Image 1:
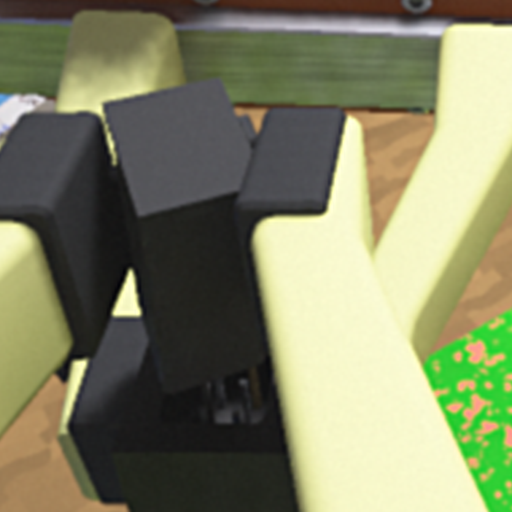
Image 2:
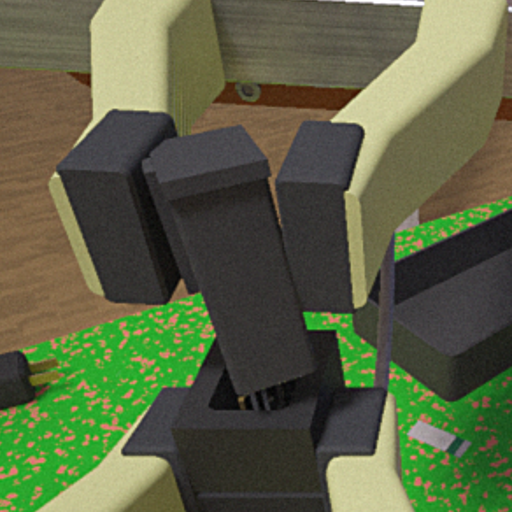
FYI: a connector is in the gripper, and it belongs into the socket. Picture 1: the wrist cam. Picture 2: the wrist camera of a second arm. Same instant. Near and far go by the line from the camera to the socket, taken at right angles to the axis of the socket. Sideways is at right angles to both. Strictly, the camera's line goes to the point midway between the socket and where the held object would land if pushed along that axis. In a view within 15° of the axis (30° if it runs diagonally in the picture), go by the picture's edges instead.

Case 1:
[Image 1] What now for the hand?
Swing the connector's rear end 3° left and 5° farther from the camera, pivoting on its tip. Turn it 27° clockwise, as seen from its rear end. Shift the connector 1.8 mm right and 2.4 mm closer to the camera. Then guide it straight in.
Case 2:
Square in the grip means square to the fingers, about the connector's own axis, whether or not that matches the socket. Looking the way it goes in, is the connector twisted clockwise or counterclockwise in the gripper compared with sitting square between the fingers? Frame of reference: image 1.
It's twisted counterclockwise in the gripper.
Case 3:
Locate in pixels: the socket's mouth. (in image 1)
(223, 368)
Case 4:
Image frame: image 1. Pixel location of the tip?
(200, 329)
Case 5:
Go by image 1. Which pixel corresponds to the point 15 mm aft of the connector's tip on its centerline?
(191, 242)
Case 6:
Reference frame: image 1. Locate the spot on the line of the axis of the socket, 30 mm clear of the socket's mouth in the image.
(190, 170)
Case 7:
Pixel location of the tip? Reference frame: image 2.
(268, 358)
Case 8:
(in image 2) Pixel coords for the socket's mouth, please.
(260, 375)
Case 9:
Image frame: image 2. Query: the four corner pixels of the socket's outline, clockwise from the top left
(235, 344), (308, 344), (287, 410), (205, 410)
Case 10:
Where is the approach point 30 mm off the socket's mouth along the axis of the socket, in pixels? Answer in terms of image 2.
(209, 183)
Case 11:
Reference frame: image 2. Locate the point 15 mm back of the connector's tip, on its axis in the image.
(238, 262)
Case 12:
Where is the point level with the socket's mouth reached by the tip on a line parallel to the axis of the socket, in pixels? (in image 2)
(274, 382)
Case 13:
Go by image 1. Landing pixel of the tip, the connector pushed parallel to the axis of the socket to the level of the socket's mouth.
(204, 355)
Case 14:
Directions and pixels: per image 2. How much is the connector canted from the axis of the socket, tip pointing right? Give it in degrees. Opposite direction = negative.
2
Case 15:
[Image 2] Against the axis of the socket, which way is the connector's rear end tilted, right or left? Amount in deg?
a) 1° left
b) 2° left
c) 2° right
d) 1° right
b
